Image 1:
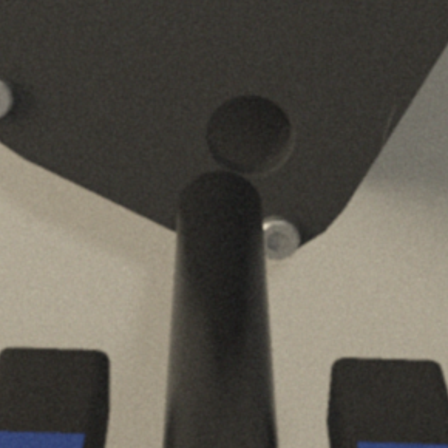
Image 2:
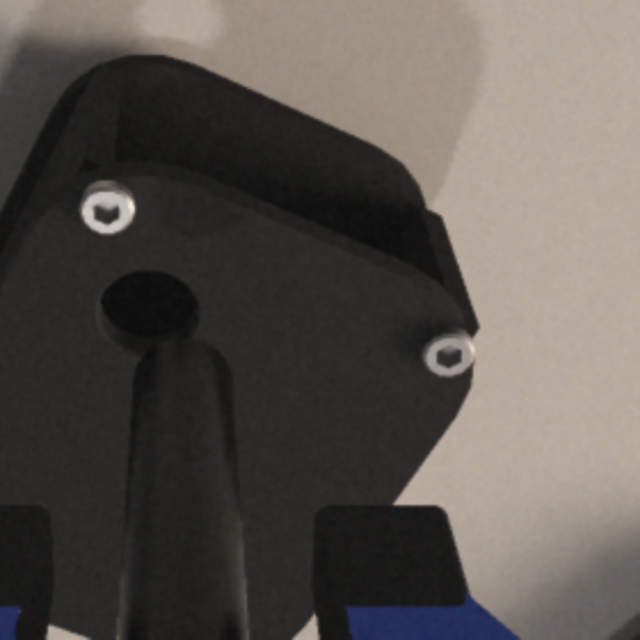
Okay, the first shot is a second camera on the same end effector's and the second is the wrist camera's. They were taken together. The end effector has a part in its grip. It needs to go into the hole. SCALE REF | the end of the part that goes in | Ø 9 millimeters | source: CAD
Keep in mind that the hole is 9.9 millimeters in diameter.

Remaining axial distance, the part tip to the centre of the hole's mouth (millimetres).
14 mm
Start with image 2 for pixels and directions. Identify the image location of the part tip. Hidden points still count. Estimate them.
(182, 381)
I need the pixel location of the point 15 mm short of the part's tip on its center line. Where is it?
(182, 485)
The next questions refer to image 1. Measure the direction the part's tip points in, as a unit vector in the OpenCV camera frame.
[0.00, -0.35, 0.94]
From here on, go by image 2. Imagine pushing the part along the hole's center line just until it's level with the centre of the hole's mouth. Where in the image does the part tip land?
(182, 293)
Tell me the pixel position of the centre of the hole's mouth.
(147, 313)
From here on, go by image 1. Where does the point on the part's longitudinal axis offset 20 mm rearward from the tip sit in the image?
(220, 323)
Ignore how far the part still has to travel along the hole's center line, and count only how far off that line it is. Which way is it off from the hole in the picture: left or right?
Left
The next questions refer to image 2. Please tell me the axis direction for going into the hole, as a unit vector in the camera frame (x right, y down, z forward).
[0.00, -0.42, 0.91]
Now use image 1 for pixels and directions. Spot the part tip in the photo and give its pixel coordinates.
(220, 208)
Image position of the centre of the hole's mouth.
(250, 136)
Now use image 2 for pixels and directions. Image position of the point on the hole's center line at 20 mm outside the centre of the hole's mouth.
(142, 445)
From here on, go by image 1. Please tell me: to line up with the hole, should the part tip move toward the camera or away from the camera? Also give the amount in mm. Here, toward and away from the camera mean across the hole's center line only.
2 mm toward
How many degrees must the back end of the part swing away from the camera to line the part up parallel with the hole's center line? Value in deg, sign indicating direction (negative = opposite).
-5
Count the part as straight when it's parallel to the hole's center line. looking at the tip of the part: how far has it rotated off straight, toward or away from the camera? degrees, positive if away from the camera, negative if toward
-5°
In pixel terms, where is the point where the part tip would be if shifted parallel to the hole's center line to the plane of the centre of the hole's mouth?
(219, 154)
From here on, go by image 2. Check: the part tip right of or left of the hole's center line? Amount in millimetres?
3 mm right
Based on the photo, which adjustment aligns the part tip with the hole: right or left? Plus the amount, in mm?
3 mm left
